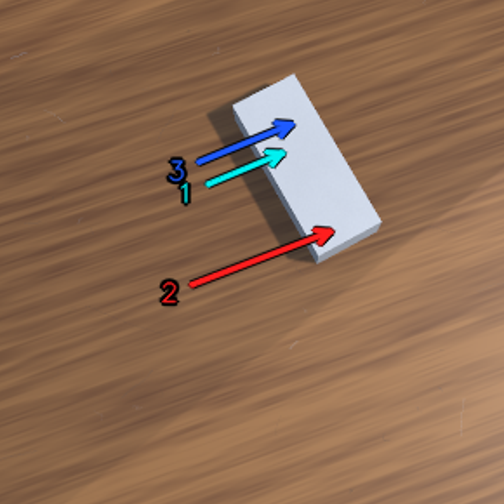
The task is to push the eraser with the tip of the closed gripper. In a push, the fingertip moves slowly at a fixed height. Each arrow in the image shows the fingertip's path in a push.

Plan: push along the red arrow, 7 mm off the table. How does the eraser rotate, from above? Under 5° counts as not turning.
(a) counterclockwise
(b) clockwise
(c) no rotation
a
